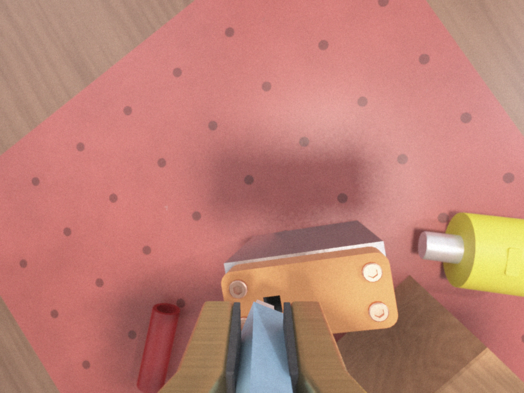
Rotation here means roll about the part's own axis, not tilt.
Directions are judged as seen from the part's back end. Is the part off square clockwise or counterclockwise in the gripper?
Clockwise
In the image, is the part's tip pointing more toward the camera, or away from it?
Away
